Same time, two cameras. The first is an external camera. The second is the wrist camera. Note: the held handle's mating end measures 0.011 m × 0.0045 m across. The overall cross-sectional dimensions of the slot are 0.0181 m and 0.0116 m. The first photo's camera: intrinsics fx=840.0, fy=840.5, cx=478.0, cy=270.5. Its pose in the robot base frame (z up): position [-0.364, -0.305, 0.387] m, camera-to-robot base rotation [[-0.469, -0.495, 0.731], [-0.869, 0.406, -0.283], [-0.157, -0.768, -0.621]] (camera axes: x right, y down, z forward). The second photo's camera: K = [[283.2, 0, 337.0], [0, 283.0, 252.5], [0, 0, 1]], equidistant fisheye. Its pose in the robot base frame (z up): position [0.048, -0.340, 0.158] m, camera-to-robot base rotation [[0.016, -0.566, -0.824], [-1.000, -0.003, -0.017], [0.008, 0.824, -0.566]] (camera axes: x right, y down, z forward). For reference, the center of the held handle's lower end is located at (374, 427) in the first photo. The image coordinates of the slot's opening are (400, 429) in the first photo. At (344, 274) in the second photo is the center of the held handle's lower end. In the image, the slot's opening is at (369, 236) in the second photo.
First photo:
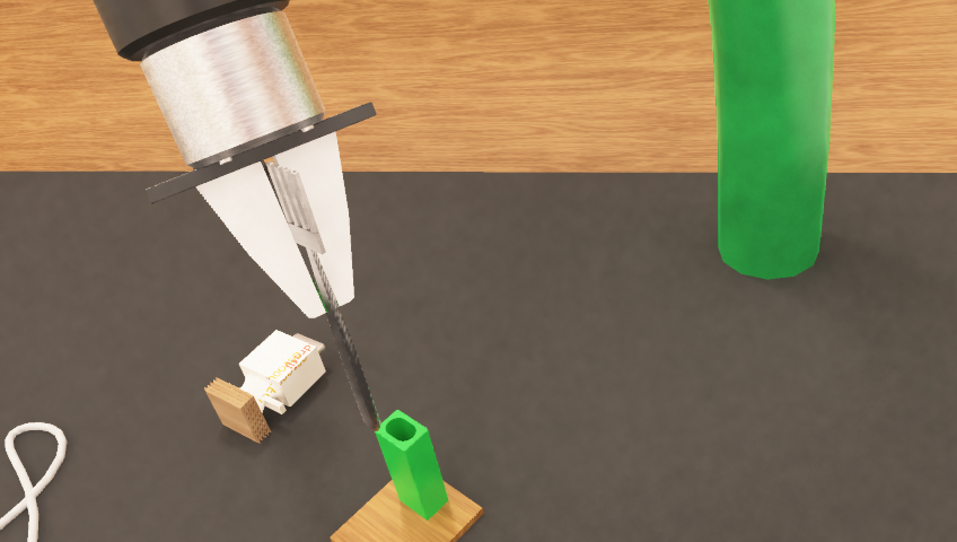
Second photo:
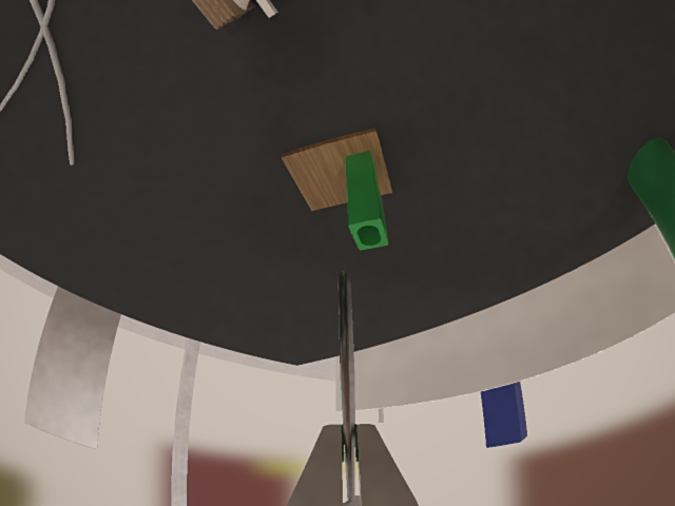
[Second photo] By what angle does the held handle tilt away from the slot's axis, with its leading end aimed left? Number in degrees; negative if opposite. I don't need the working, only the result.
+1

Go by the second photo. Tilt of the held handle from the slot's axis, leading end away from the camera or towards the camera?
away

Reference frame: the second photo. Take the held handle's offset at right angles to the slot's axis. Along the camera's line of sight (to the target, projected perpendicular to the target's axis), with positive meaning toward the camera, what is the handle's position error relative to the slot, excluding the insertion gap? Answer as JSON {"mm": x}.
{"mm": -6.9}

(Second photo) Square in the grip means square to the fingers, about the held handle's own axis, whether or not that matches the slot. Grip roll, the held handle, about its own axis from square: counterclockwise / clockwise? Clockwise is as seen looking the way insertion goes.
counterclockwise

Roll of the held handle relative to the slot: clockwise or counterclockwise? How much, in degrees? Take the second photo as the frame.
counterclockwise, 1°
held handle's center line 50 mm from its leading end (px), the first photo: (347, 351)
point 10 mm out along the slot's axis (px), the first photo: (396, 416)
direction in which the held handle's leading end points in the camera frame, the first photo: [0.17, 0.79, 0.58]
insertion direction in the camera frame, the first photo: [0.16, 0.77, 0.62]
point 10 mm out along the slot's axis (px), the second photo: (370, 251)
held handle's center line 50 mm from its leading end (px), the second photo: (347, 369)
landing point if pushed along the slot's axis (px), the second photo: (343, 245)
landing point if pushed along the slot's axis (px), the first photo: (383, 452)

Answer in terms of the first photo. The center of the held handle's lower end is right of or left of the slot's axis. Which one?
left
